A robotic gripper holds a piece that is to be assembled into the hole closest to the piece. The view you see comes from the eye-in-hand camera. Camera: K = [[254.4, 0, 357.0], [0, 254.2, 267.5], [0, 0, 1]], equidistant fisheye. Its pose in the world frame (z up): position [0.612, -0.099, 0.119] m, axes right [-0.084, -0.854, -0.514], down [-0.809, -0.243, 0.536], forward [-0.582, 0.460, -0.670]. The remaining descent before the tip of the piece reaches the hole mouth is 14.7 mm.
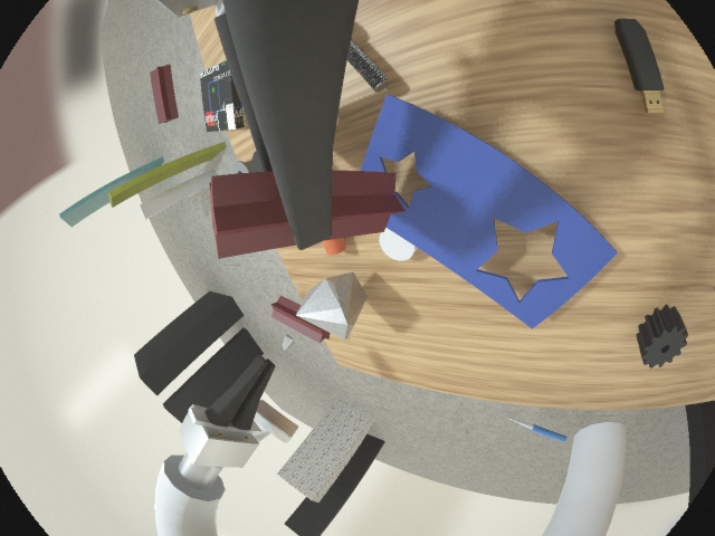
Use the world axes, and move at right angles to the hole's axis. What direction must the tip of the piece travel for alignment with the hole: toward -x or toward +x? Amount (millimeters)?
+x, 8 mm
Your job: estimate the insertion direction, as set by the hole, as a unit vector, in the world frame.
[0.00, 0.00, -1.00]
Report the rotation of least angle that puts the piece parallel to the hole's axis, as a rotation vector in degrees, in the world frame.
[24, -14, 0]
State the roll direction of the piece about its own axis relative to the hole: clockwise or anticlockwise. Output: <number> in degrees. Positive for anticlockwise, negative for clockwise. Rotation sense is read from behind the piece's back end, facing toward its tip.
0
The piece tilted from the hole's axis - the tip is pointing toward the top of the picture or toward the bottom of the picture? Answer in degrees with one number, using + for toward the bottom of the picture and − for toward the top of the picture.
11
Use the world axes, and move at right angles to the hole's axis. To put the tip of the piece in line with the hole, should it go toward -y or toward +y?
-y
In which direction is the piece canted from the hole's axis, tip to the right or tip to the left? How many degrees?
Right, 25°
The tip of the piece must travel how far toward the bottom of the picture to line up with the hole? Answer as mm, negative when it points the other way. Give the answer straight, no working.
-8
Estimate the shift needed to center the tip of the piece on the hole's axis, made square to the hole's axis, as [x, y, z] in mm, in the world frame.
[8.0, -4.4, 0.0]
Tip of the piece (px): [383, 200]
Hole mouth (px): [401, 179]
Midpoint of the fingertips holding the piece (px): [298, 215]
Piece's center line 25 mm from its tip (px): [341, 202]
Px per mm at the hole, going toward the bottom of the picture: 1.7
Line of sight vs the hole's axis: 27°
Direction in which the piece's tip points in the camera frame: [0.82, -0.19, 0.55]
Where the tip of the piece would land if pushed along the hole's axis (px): [394, 191]
